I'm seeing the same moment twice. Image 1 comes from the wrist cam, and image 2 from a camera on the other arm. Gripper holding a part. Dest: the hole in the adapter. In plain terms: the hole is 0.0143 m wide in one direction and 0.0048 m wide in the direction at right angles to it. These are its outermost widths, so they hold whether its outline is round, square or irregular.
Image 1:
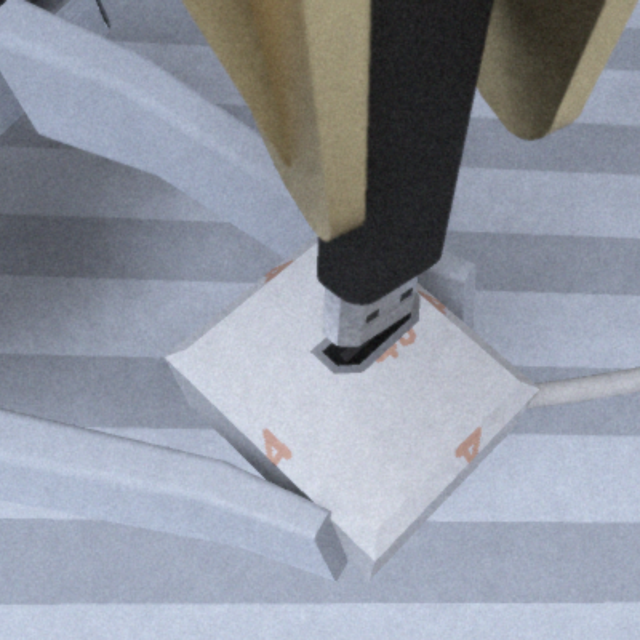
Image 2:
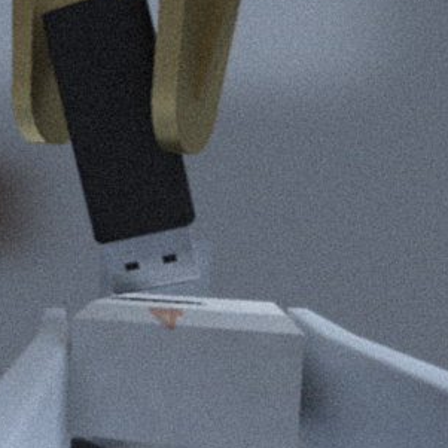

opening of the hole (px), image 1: (372, 329)
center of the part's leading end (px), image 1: (373, 320)
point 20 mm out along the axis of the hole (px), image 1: (381, 245)
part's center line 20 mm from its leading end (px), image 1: (390, 188)
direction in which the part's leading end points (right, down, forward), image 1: [-0.13, 0.63, 0.76]
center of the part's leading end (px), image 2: (157, 284)
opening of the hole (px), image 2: (157, 300)
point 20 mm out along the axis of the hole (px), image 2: (164, 178)
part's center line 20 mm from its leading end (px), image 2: (130, 165)
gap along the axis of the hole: 2.6 mm
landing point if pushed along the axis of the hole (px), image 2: (156, 300)
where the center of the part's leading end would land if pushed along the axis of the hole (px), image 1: (372, 329)
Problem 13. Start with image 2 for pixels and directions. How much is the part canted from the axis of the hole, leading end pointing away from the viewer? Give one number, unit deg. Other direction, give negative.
10
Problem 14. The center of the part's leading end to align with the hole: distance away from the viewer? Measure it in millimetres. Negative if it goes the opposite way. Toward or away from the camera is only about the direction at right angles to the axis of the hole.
0.0
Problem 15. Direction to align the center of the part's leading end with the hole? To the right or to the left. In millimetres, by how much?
0.0 mm
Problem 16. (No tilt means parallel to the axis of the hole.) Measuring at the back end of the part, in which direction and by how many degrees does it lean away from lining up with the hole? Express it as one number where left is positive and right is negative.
+16°
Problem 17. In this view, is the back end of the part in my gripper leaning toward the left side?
Yes
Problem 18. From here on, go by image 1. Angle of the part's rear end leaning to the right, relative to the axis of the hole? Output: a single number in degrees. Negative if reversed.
1
